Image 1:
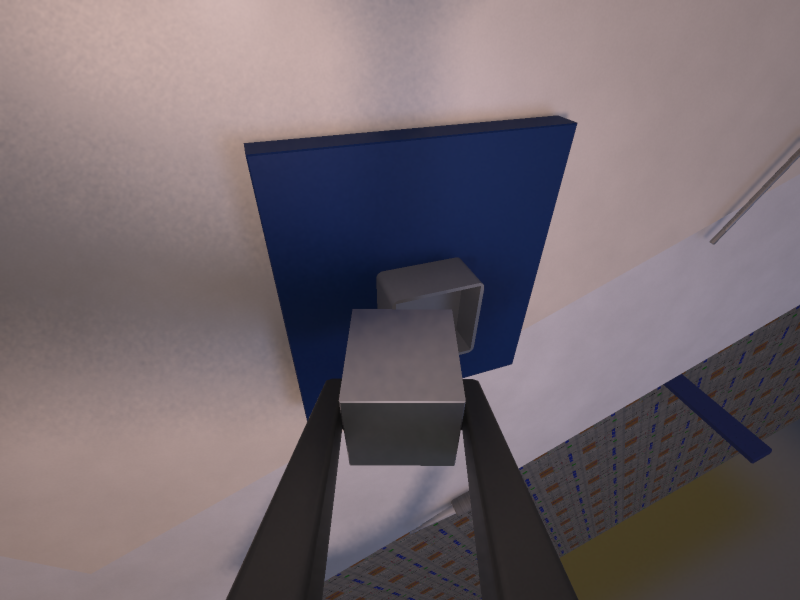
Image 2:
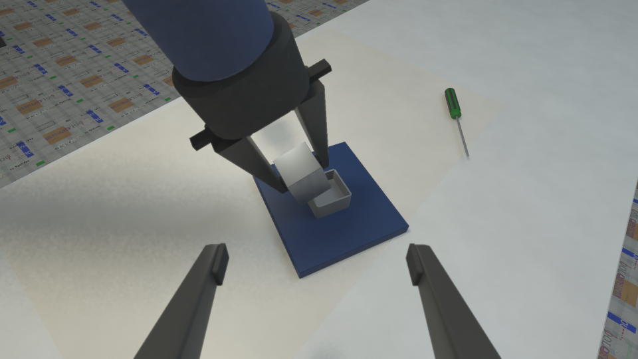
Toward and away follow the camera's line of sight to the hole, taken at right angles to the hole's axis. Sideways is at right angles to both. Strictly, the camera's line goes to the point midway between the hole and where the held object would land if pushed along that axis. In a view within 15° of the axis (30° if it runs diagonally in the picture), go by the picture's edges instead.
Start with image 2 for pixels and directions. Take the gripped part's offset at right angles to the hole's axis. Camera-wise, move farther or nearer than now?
Farther
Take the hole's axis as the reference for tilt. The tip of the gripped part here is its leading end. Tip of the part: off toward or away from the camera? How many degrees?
Away, 11°
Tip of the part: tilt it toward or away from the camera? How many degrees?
Toward, 11°
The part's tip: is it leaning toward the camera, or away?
away
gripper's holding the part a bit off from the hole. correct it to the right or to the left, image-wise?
to the right
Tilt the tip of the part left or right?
Left
